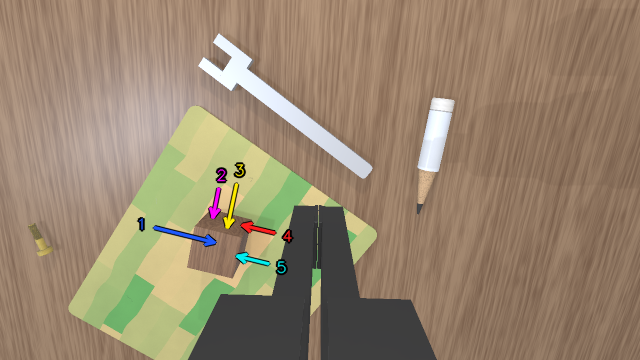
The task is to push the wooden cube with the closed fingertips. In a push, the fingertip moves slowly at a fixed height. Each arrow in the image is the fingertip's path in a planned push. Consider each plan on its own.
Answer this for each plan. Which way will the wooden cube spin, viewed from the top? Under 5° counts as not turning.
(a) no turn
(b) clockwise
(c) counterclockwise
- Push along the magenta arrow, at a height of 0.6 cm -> c
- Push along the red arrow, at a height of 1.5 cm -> c
